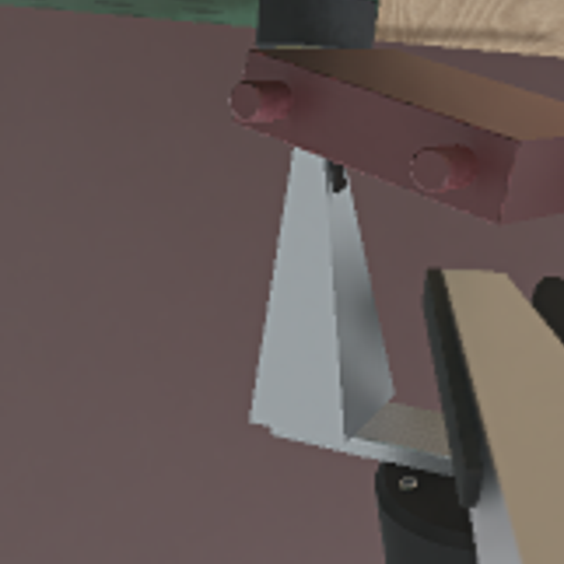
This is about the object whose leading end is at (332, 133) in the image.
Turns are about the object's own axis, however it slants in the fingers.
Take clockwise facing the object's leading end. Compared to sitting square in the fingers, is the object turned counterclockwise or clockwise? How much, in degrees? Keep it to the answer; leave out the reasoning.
Clockwise, 14°
